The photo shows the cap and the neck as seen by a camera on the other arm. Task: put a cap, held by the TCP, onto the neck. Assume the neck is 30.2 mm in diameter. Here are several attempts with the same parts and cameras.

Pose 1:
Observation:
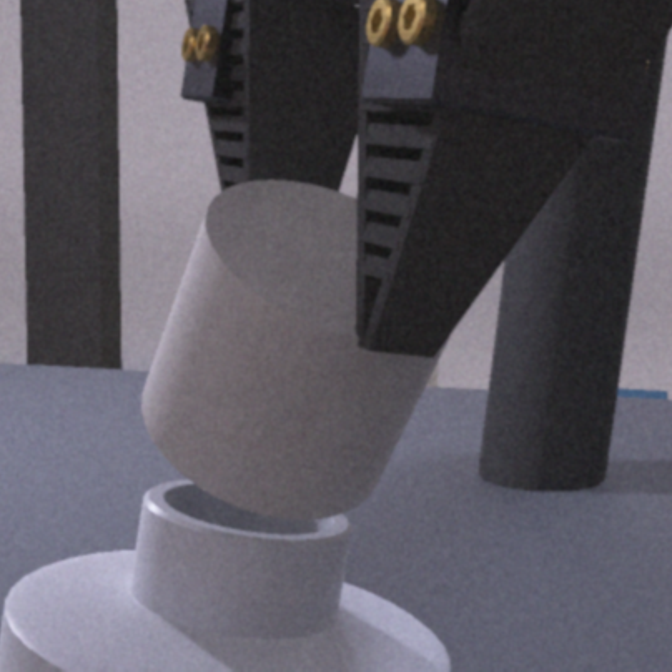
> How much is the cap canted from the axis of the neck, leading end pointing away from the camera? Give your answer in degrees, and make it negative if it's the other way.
26.5
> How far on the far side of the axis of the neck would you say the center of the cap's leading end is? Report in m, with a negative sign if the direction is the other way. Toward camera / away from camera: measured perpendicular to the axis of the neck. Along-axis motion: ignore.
0.0003
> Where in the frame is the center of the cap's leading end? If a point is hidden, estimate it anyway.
(263,429)
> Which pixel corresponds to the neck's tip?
(248,507)
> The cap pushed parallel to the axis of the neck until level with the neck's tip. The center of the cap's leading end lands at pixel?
(250,507)

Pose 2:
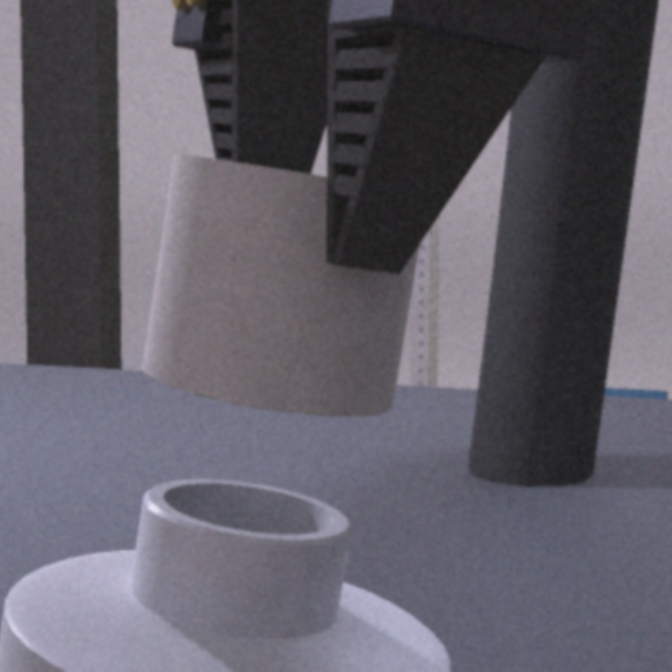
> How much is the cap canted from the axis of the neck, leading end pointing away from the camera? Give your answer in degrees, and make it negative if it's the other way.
0.0
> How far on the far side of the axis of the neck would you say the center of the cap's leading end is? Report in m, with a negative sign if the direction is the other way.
0.0000
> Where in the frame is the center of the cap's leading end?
(268,387)
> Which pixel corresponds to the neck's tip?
(248,507)
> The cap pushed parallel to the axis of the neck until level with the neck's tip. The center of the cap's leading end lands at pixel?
(248,507)

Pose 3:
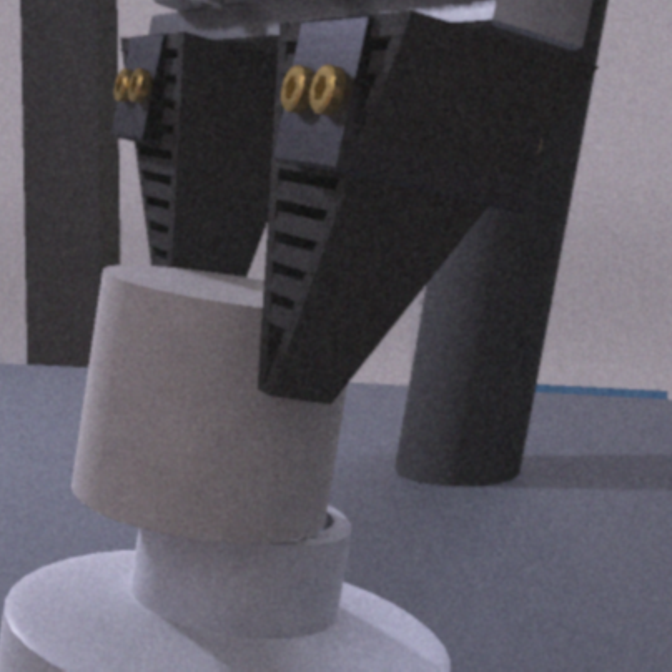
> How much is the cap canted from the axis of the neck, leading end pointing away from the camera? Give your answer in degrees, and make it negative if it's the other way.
0.7
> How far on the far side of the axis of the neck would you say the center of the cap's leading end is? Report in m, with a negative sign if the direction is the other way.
-0.0027
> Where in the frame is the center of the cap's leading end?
(199,502)
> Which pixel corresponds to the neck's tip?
(248,507)
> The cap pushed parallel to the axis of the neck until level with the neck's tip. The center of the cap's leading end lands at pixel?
(199,504)

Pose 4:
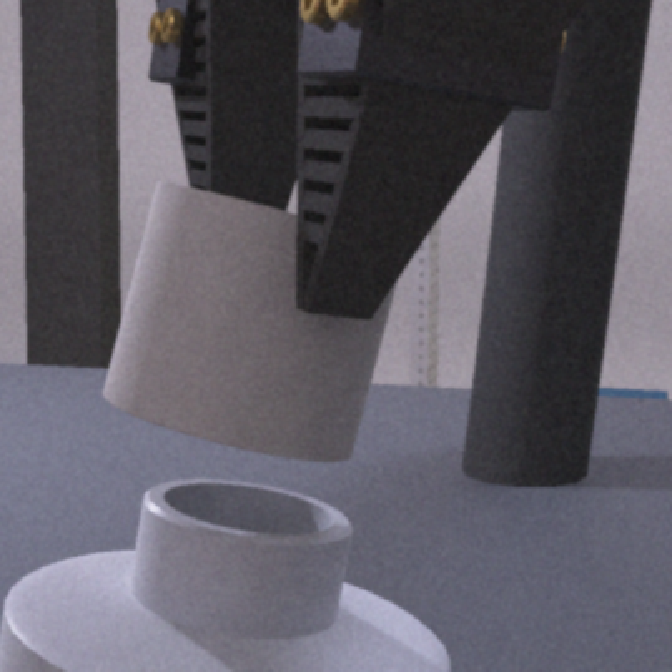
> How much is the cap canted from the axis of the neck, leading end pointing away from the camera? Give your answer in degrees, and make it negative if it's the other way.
-3.3
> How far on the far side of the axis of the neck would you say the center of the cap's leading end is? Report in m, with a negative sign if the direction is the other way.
-0.0023
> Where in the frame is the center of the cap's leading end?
(227,425)
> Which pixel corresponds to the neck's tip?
(248,507)
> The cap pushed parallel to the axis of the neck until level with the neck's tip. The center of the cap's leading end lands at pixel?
(215,506)

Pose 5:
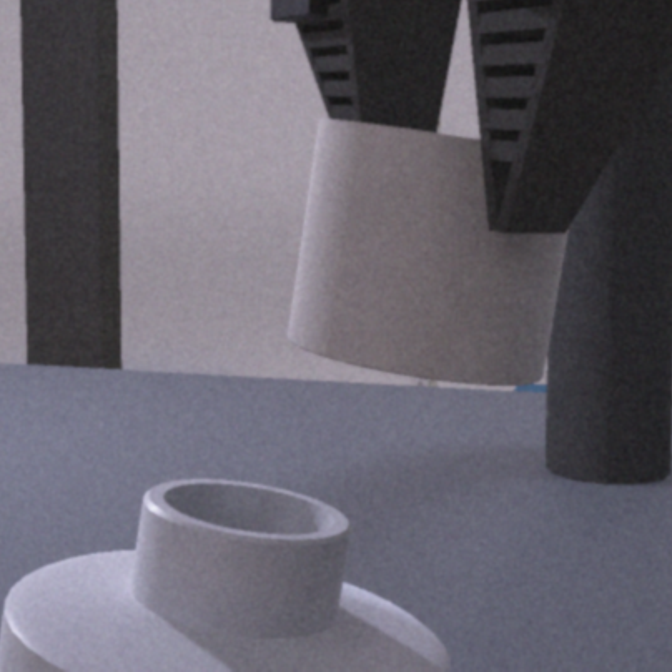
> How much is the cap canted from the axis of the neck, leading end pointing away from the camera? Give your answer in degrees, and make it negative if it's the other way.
1.3
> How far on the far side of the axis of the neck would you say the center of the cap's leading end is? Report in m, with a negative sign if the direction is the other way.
-0.0019
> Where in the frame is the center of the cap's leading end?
(414,356)
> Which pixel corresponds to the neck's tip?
(248,507)
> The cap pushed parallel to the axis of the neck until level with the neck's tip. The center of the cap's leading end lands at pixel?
(384,533)

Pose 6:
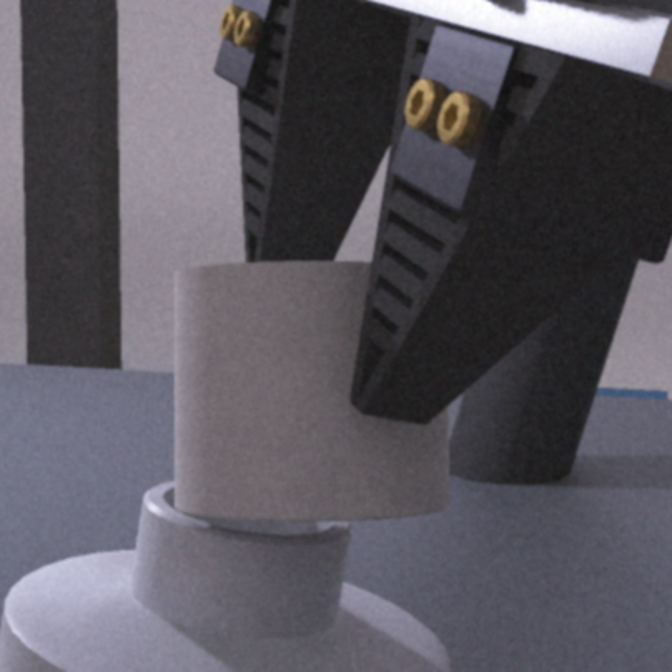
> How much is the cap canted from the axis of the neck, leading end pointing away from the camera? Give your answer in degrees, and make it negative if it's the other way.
-8.5
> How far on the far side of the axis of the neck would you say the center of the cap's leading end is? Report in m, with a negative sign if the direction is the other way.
-0.0154
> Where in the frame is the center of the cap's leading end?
(312,506)
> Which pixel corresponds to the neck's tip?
(248,507)
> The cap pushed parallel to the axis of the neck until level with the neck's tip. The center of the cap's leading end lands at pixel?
(305,547)

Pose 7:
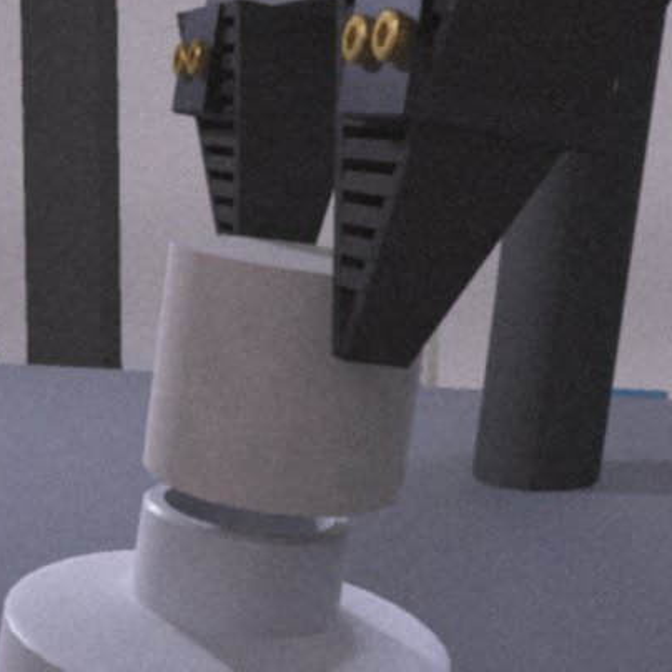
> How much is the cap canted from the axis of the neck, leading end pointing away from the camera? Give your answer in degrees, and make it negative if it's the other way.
2.2
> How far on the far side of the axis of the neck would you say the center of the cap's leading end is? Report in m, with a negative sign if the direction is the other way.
-0.0065
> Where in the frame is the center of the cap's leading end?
(273,475)
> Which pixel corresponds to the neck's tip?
(248,507)
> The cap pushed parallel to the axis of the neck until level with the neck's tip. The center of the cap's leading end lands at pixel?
(265,522)

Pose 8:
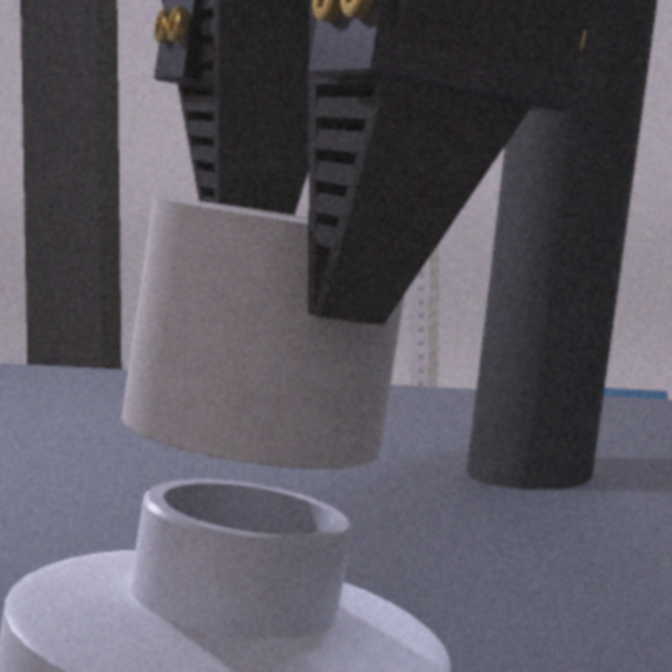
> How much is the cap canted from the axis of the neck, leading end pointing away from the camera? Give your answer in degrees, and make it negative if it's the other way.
-0.6
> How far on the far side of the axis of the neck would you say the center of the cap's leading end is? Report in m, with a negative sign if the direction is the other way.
-0.0053
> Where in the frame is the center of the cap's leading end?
(251,436)
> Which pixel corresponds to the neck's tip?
(248,507)
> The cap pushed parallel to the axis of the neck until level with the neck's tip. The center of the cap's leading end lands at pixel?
(238,515)
